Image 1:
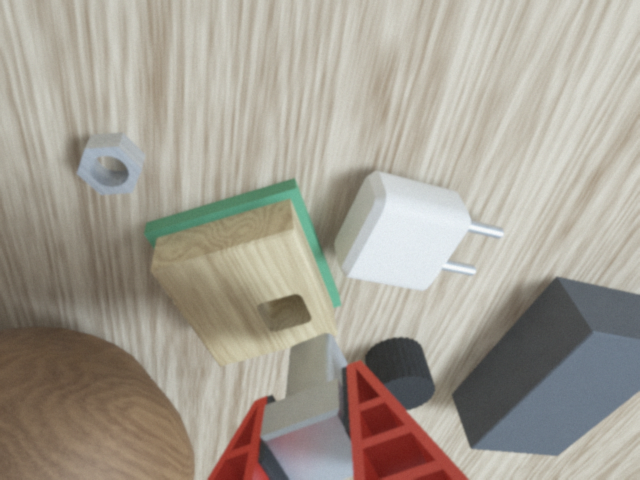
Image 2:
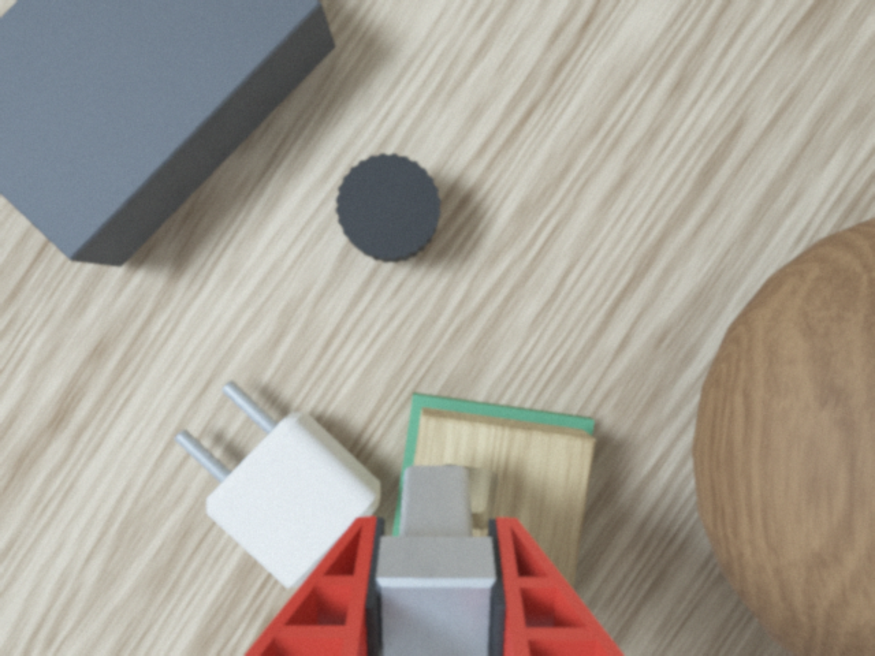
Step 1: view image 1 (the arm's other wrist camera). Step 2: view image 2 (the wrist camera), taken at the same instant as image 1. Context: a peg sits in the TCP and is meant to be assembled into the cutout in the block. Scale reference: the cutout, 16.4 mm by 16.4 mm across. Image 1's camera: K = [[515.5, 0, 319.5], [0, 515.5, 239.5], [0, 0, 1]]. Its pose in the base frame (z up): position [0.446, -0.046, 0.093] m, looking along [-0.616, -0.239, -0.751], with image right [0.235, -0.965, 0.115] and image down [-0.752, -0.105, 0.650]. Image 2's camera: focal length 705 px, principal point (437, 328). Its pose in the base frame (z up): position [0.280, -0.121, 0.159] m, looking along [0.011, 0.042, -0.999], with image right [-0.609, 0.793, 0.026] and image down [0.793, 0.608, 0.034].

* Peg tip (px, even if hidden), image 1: (318, 356)
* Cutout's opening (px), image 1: (284, 313)
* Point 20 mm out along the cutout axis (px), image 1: (288, 361)
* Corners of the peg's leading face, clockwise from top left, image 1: (289, 347), (329, 331), (347, 365), (308, 379)
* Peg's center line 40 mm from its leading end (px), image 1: (317, 447)
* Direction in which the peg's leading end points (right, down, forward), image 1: [0.00, -0.37, 0.93]
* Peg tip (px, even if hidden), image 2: (436, 491)
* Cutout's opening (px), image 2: (465, 497)
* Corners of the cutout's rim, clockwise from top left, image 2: (438, 462), (500, 470), (491, 531), (430, 523)
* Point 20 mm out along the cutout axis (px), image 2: (470, 520)
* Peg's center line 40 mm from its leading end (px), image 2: (435, 617)
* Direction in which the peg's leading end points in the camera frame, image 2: [0.00, -0.37, 0.93]
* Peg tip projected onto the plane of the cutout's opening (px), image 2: (435, 473)
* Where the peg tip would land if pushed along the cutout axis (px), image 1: (312, 315)
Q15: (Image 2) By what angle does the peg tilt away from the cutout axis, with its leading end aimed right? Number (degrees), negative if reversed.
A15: 1.6
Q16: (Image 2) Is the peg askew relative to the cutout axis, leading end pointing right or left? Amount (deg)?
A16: Right, 1.6°
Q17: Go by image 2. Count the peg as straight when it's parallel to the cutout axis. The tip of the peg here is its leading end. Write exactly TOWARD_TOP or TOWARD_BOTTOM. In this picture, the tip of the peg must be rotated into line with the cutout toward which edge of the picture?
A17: TOWARD_BOTTOM
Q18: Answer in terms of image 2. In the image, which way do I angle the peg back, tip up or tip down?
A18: Tip down
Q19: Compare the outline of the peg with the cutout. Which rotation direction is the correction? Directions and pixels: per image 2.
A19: Clockwise
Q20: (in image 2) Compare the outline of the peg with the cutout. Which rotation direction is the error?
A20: Counterclockwise
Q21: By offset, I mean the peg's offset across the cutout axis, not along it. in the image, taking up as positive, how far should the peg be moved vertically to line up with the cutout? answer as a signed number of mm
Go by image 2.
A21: -6.3 mm
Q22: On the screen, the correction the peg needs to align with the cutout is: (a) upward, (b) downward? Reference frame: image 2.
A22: (b) downward
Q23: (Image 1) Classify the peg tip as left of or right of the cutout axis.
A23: Right
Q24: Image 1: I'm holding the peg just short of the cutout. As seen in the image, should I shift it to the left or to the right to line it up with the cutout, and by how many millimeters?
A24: To the left, 9.7 mm
